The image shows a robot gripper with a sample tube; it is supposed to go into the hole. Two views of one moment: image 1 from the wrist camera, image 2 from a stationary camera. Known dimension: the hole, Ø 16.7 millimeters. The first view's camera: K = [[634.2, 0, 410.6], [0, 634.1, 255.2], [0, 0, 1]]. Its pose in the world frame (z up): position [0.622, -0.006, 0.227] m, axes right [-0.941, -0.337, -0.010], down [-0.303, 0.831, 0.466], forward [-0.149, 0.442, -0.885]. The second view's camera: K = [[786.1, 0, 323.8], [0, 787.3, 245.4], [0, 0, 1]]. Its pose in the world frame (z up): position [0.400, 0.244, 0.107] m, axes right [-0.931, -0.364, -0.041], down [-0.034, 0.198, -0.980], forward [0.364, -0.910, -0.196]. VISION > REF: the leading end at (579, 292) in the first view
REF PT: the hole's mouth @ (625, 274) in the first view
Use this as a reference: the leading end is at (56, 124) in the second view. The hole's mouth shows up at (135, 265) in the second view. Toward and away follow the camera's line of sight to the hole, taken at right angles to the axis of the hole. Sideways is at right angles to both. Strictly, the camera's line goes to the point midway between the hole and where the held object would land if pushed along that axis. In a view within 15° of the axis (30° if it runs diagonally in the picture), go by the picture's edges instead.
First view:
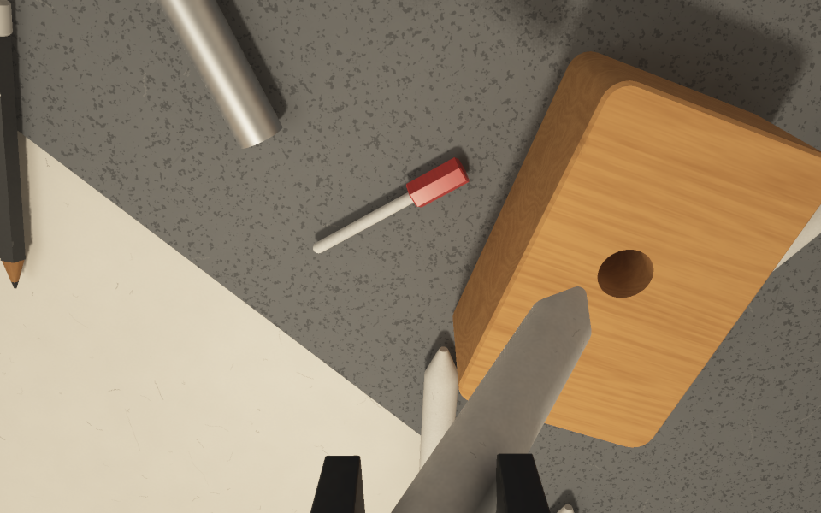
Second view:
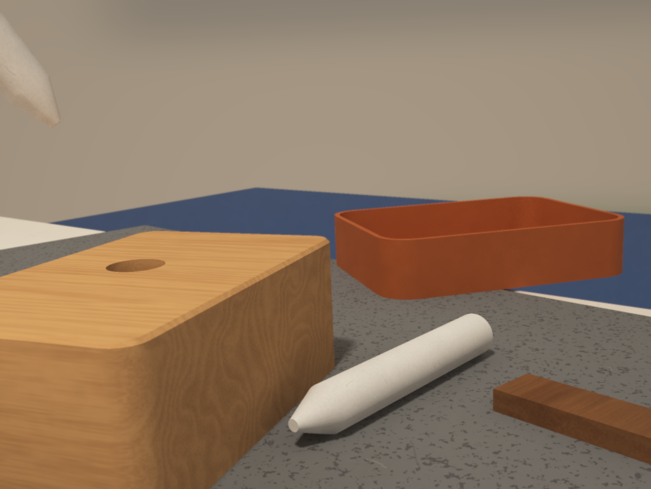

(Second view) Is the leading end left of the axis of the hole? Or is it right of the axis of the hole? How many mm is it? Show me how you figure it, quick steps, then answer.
Leading end at (56, 124), hole at (135, 265)
Gap along the axis ≈ 40.0 mm
Pushed straight in, it lands at (70, 255)
Its miss has a component of 64.0 px left
Scale that way ≈ 3.51 px/mm
Offset = 64.0 / 3.51 = 18.2 mm
Final answer: Left, 18.2 mm
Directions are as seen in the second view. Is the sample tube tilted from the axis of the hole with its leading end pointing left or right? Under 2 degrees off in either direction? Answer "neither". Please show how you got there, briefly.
Leading end at (56, 124)
20 mm back along its center line: (12, 66)
If it were straight, that would be at (49, 55)
The difference has a component of 38.0 px left
At about 3.63 px/mm, that's 38.0 / 3.63 = 10.5 mm
Its rear end leans asin(10.5 / 20) = 32° that way, so its leading end points right
Final answer: Right
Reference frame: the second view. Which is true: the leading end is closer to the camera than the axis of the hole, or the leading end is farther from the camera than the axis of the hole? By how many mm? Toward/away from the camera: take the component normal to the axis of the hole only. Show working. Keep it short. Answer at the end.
The second view: leading end at (56, 124), hole at (135, 265)
The first view: leading end at (579, 292), hole at (625, 274)
Let g be the gap along the axis, d the offset away from the second view's camera, and s the offset to the right in the second view
s ≈ -18.2 mm
In the second view it looks 44.0 mm out along the axis: 0.98 g + 0.2 d + 0.01 s = 44.0
In the first view it looks -1.1 mm out along the axis: 0.56 g - 0.8 d + 0.22 s = -1.1
Solving: g = 40.1 mm, d = 24.4 mm
Final answer: Farther, 24.4 mm
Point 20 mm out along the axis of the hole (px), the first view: (646, 310)
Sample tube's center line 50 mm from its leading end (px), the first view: (484, 446)
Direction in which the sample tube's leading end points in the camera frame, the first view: [0.52, -0.51, 0.69]
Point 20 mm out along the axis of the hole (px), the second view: (129, 195)
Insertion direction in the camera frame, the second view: [0.04, 0.98, 0.20]
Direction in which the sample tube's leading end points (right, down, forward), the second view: [0.55, 0.79, 0.27]
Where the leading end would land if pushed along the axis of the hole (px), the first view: (548, 220)
